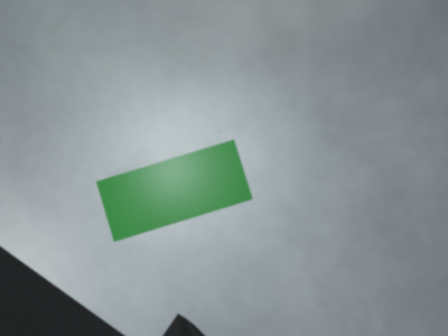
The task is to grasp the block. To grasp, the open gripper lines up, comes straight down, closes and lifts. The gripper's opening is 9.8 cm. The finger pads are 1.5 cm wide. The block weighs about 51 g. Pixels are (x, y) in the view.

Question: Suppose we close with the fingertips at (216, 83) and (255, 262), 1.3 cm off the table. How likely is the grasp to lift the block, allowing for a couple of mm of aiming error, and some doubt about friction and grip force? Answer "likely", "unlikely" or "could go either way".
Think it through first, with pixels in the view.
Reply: Way in: clear.
The fingers overlap it by 1.1 cm from their tips.
Width at the pads: 3.2 cm
Once gripped, the pads press on it head-on.
Weight: about 51 g
Center of mass: (174, 188), 3.4 cm horizontally from the middle of where it's gripped
The pads can hold that.
Answer: likely
